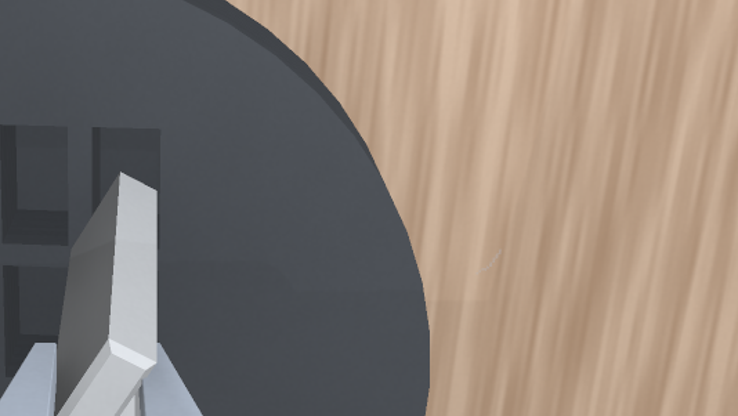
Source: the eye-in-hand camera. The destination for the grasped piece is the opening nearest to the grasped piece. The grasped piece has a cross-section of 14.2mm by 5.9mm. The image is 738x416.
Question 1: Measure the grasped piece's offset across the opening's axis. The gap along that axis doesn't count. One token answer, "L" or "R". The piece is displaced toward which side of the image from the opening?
L

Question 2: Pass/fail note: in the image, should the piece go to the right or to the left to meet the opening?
To the right

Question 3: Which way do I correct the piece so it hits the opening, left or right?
right

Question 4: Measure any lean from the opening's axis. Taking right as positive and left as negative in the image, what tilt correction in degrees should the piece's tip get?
4°

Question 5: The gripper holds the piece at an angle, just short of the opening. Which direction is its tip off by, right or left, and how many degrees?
Left, 4 degrees

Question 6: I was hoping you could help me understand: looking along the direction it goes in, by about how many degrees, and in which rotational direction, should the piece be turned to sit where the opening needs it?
30° counterclockwise

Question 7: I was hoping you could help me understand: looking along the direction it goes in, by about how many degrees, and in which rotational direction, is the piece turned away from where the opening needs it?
30° clockwise

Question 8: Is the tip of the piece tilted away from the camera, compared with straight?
No

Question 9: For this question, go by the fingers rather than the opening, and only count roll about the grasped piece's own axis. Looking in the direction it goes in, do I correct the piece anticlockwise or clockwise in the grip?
anticlockwise

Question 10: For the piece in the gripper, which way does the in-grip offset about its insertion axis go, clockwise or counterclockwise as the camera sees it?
clockwise

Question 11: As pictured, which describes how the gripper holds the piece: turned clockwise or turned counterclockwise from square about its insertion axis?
It's held turned clockwise from square.

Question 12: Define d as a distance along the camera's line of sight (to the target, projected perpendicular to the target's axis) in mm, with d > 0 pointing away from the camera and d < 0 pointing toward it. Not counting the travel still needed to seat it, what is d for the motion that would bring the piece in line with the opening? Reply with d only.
-3.8
